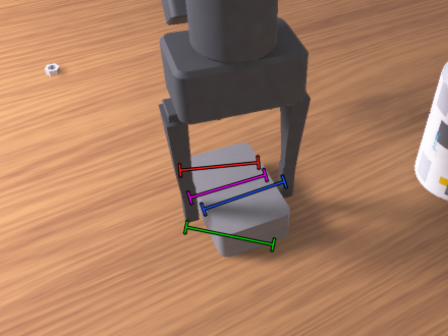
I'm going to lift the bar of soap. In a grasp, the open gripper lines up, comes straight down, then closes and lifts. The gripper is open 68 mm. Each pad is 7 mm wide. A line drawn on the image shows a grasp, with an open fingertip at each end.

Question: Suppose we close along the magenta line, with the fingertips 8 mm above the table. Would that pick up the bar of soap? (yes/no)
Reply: yes
